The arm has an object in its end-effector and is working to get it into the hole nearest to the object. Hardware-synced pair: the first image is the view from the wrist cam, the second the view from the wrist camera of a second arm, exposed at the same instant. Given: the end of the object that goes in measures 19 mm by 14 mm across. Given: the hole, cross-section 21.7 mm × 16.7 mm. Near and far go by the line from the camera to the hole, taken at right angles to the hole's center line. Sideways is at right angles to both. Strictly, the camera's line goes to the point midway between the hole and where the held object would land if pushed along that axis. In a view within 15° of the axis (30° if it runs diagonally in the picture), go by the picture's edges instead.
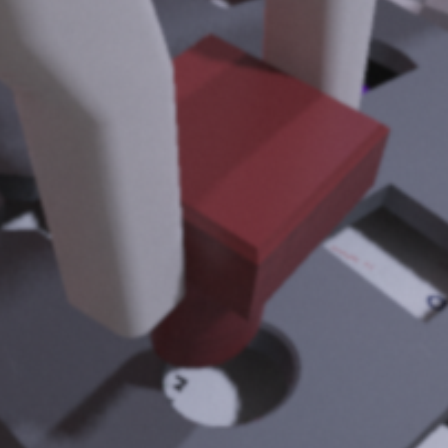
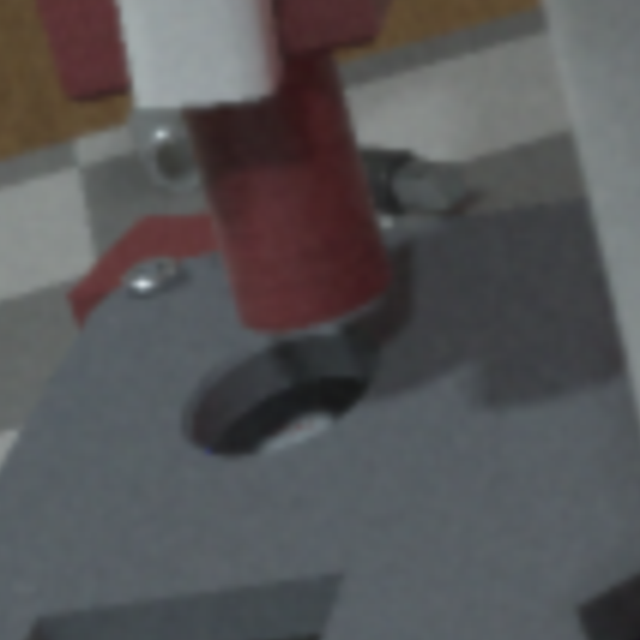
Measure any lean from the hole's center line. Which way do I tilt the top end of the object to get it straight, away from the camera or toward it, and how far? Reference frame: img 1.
Away from the camera, 9 degrees

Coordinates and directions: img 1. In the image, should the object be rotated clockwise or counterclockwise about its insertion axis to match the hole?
clockwise

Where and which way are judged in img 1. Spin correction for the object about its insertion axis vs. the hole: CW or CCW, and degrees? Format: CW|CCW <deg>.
CW 9

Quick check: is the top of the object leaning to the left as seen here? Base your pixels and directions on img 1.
Yes.

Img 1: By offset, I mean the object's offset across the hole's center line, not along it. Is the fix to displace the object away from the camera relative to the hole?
No

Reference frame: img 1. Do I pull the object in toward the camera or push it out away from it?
Pull it in toward the camera, 0.8 mm.

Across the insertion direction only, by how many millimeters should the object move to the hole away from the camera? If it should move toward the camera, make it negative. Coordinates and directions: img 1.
-0.8 mm

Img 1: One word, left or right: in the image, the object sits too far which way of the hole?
left

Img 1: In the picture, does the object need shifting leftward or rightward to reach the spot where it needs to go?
It needs shifting rightward.

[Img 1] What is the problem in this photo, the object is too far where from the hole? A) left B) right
A
